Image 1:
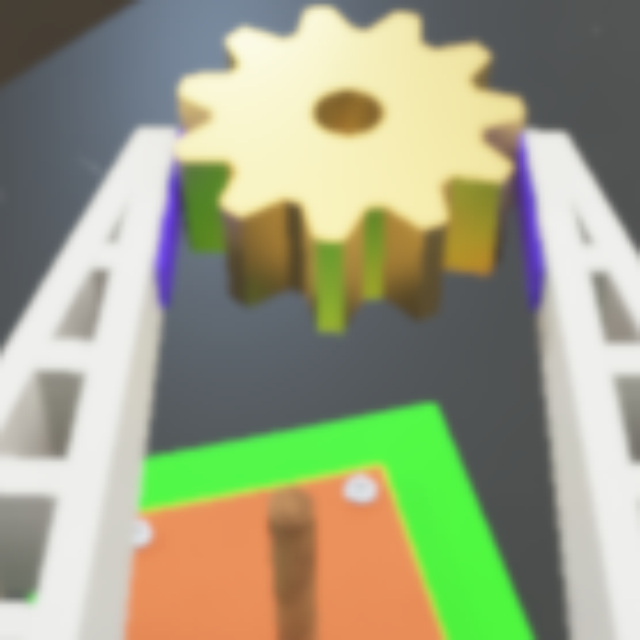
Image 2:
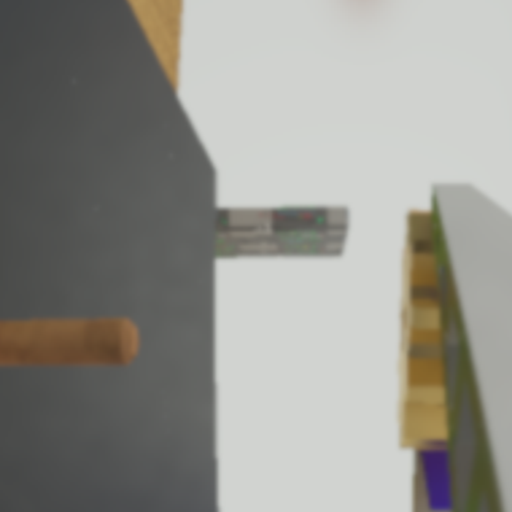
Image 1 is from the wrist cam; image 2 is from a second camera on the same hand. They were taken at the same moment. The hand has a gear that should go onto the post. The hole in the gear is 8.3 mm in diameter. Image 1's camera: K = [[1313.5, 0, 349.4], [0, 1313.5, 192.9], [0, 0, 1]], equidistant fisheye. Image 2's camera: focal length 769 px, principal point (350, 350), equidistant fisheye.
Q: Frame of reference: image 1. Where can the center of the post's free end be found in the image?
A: (290, 500)
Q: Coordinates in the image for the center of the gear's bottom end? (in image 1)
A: (347, 205)
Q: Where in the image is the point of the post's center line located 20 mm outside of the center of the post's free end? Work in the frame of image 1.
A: (286, 401)
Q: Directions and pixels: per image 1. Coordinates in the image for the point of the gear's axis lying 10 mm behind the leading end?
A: (348, 142)
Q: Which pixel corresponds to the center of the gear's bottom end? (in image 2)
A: (403, 329)
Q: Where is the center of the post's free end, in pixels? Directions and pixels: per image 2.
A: (134, 341)
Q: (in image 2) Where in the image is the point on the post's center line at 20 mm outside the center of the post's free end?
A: (275, 339)
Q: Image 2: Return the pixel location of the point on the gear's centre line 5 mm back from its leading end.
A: (434, 330)
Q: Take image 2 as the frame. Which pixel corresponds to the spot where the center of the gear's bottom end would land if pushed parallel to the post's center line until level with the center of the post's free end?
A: (156, 331)
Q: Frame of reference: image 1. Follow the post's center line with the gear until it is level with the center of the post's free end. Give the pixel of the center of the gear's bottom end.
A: (346, 424)
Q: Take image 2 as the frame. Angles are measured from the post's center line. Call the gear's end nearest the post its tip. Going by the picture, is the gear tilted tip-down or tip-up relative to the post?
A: tip-up
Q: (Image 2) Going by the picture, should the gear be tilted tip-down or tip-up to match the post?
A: tip-down
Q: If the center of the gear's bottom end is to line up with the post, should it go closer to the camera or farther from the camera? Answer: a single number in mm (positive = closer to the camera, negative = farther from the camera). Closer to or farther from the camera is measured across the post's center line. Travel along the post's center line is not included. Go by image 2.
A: 15.0
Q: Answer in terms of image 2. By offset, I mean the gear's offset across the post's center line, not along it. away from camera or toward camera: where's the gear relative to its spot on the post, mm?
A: away from camera, 15.0 mm
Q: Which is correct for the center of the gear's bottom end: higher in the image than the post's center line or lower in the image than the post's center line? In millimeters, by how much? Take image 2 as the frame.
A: higher, 1.4 mm
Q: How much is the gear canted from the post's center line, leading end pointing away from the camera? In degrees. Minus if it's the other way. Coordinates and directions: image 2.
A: 3.6
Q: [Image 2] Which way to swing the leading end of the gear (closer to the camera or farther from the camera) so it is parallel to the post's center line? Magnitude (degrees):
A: closer, 3.6°
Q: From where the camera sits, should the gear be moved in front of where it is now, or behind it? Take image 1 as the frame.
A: in front
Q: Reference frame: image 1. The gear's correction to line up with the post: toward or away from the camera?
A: Toward
